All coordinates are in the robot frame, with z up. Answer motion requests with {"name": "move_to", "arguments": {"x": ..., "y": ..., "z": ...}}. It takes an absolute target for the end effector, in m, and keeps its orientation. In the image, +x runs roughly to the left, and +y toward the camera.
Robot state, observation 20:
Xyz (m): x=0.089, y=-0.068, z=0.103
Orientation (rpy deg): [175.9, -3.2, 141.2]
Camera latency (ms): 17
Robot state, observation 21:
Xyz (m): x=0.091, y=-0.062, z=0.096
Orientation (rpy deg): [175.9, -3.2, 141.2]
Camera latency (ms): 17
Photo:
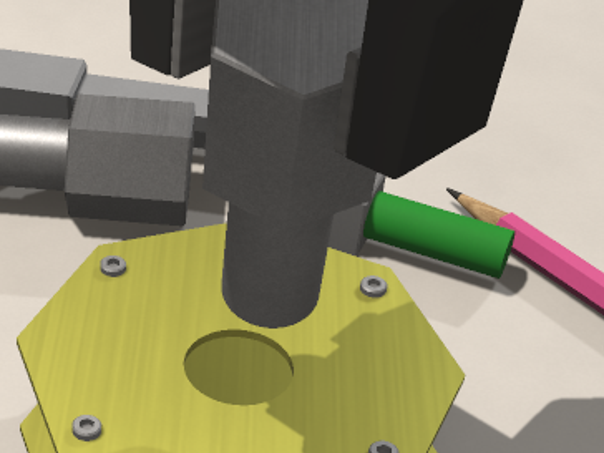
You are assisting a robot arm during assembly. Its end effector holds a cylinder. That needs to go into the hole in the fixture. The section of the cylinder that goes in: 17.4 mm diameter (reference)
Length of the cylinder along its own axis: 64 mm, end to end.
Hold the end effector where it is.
{"name": "move_to", "arguments": {"x": 0.091, "y": -0.062, "z": 0.096}}

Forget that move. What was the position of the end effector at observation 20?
x=0.089, y=-0.068, z=0.103

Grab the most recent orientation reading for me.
[175.9, -3.2, 141.2]
